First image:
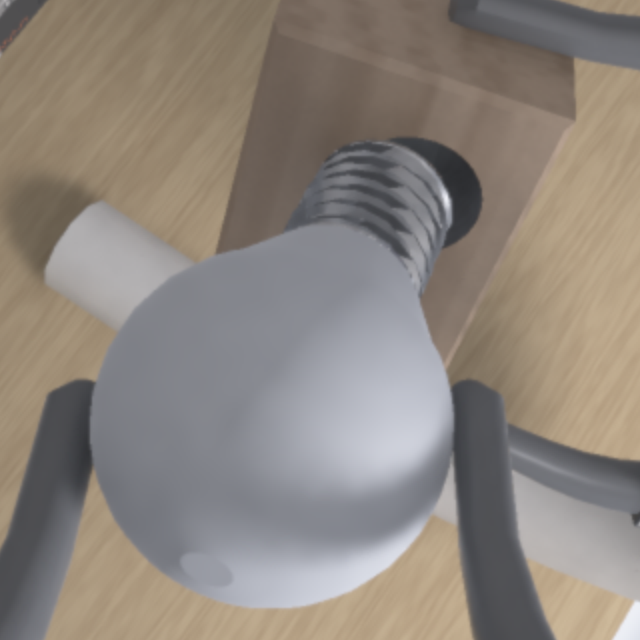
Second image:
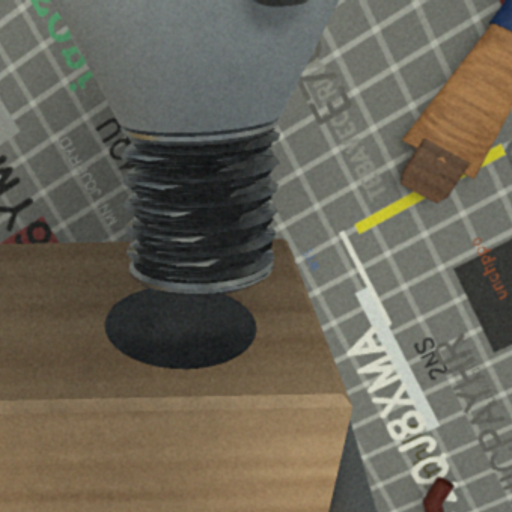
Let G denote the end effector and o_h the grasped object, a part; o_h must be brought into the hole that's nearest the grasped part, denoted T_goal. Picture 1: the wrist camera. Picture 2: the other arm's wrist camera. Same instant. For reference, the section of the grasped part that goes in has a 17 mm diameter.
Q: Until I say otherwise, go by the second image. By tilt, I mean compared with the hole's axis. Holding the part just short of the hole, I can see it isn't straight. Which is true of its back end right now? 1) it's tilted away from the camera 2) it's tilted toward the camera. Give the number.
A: 1
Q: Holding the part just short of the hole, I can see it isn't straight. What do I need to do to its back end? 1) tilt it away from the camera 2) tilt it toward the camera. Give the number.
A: 2
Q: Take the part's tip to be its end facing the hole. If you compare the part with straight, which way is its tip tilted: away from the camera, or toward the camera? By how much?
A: Toward the camera, 9 degrees
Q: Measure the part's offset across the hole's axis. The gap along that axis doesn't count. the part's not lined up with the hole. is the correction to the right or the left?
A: to the left
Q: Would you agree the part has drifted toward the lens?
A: No
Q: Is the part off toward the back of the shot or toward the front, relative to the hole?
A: Toward the back
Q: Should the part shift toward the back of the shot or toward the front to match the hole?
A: Toward the front
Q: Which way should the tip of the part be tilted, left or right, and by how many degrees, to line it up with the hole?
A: Left, 4 degrees
